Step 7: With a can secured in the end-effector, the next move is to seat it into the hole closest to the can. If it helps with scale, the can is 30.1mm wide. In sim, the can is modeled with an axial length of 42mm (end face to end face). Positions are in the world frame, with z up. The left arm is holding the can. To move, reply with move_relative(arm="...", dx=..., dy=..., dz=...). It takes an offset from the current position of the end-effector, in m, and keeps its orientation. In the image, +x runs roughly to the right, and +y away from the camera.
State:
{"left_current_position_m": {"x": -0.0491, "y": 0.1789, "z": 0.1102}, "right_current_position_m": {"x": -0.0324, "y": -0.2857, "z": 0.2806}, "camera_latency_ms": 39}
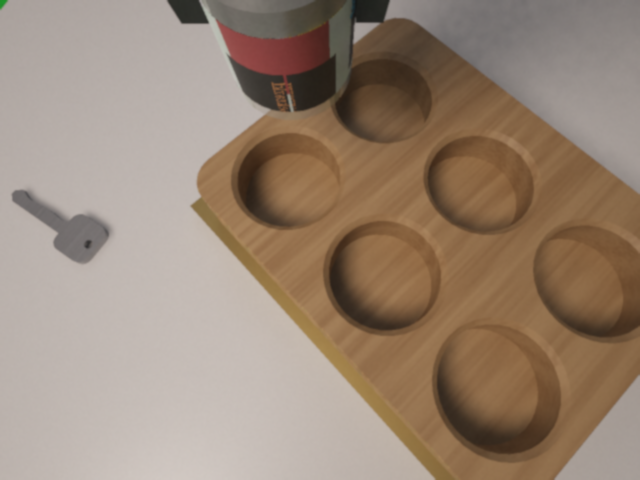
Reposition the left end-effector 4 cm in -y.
move_relative(arm="left", dx=0.0000, dy=-0.0400, dz=0.0000)
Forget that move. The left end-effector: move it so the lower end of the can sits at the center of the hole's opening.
move_relative(arm="left", dx=-0.0076, dy=-0.0038, dz=-0.0526)
